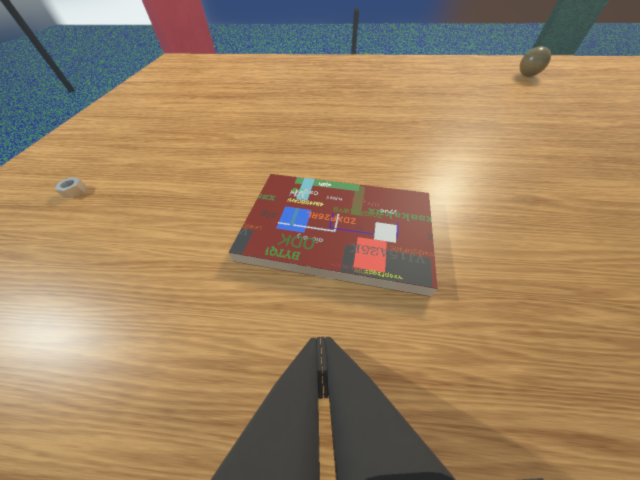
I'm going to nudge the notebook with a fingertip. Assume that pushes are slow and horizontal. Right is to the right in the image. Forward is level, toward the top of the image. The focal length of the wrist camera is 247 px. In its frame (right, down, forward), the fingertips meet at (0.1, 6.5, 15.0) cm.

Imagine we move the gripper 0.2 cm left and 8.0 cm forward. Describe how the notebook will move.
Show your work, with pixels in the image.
The push goes from (321, 347) to (317, 242).
In the image, it goes mostly up.
The center of mass is at (337, 225).
The push's line passes left of the center of mass.
Pushing up, left of the center of mass, turns it clockwise.
Answer: It slides, and turns clockwise by about 10° (seen from above).

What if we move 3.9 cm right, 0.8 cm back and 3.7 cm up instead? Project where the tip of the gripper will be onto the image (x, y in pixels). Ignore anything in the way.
(404, 342)

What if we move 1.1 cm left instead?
(302, 347)

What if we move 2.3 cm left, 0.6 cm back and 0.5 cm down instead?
(283, 360)
